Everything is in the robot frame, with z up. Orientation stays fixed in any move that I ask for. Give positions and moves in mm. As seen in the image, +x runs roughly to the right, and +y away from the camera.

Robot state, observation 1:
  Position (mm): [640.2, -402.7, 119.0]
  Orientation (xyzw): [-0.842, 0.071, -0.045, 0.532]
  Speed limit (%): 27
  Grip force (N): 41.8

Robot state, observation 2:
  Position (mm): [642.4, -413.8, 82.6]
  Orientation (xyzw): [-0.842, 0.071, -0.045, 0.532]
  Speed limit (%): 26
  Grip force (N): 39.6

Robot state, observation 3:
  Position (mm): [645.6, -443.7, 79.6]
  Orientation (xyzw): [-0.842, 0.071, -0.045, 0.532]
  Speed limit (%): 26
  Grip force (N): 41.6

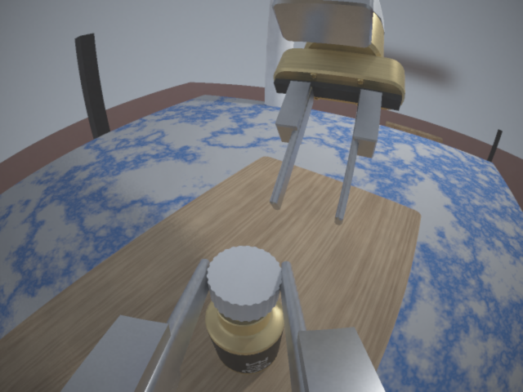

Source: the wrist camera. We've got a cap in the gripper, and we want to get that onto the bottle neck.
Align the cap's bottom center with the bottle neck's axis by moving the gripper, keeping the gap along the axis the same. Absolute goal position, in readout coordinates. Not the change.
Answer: [644.6, -444.1, 79.6]
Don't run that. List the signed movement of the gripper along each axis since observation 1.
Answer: [5.4, -41.0, -39.4]
